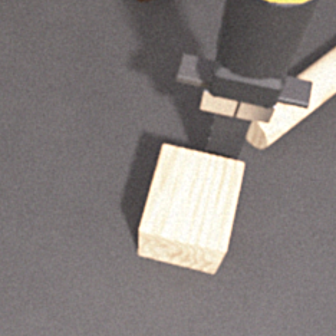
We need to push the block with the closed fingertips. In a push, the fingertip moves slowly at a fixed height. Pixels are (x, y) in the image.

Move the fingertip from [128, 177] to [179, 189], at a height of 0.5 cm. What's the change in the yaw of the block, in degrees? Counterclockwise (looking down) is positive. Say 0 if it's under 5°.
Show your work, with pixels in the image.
In the image, it goes mostly right.
The center of mass is at [189, 210]. Projected to the push's height, it's at [186, 221].
The push's line passes above the center of mass.
Pushing right, above the center of mass, turns it clockwise.
Answer: -25
